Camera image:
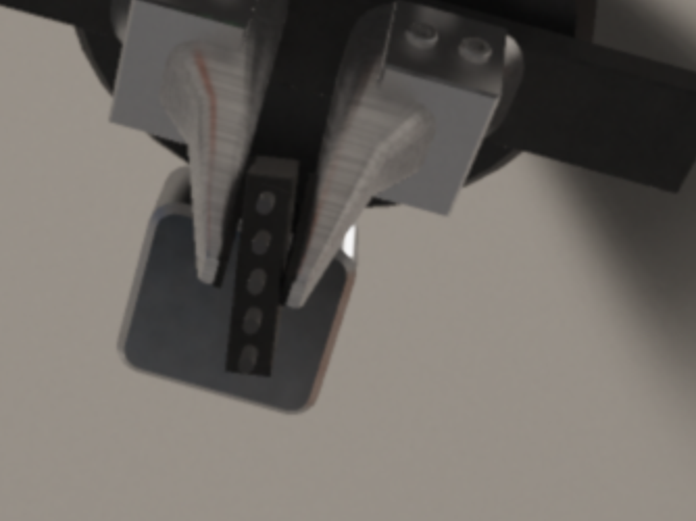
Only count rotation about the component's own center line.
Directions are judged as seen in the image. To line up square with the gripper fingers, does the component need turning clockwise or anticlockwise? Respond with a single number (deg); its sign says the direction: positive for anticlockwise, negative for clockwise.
-9
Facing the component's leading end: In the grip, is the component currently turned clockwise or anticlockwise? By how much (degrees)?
anticlockwise, 9°
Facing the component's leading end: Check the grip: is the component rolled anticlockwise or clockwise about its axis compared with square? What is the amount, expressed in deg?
anticlockwise, 9°
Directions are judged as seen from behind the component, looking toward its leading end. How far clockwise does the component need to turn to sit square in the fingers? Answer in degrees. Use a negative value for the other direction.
-9
